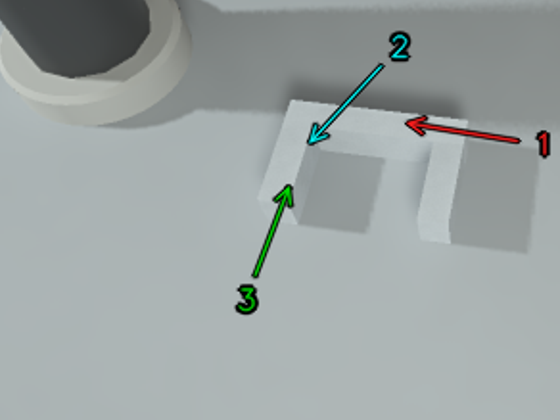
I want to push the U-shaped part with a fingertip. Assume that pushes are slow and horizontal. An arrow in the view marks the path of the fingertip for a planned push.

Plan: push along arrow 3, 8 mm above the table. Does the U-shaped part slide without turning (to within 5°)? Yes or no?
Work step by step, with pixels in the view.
The push goes from (255, 275) to (288, 188).
In the view, it goes mostly up.
The center of mass is at (372, 157).
The push's line passes left of the center of mass.
Pushing up, left of the center of mass, turns it clockwise.
Answer: No
